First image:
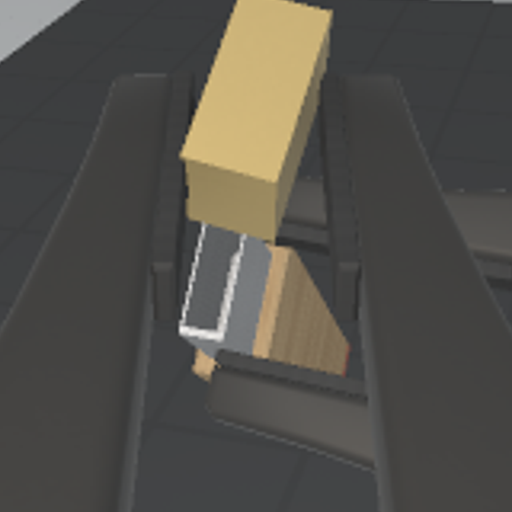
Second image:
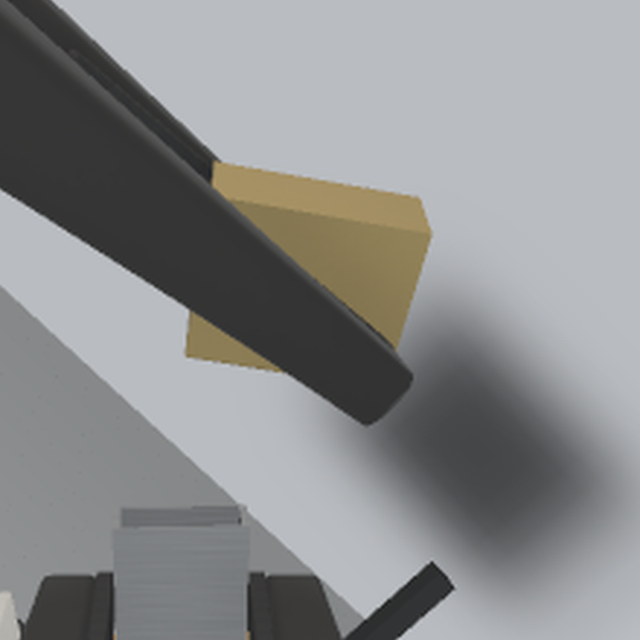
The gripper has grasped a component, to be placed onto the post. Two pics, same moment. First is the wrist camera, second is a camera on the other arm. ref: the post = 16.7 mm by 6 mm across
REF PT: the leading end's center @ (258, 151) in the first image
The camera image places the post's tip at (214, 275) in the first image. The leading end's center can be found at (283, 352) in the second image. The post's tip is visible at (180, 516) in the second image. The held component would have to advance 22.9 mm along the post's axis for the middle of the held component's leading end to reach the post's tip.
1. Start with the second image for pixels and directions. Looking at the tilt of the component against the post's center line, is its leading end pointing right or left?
left
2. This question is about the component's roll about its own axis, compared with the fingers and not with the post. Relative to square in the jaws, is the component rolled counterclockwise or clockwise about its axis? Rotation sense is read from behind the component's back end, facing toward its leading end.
clockwise
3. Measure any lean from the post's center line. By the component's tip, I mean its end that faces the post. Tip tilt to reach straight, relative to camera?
8° toward the camera.
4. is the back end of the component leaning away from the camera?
no
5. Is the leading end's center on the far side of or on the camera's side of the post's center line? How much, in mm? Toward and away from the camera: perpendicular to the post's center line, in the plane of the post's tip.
6.9 mm to the camera's side
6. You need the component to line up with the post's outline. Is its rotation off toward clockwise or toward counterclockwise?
It's off toward clockwise.
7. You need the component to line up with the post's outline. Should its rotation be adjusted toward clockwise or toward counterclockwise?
It should be adjusted toward counterclockwise.
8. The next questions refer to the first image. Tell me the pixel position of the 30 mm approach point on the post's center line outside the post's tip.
(157, 211)
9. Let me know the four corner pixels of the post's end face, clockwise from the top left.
(205, 211), (248, 218), (222, 341), (178, 333)
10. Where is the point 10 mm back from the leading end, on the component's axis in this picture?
(258, 110)
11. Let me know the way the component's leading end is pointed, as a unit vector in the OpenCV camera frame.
[0.00, 0.43, 0.90]
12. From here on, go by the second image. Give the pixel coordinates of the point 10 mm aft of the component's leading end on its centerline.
(305, 260)
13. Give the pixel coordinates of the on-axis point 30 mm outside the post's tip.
(180, 265)
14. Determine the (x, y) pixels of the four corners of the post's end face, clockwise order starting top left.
(112, 507), (246, 504), (250, 526), (111, 529)
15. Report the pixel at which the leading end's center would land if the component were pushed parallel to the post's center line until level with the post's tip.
(273, 545)
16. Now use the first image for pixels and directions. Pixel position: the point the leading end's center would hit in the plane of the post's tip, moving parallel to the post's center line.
(287, 207)
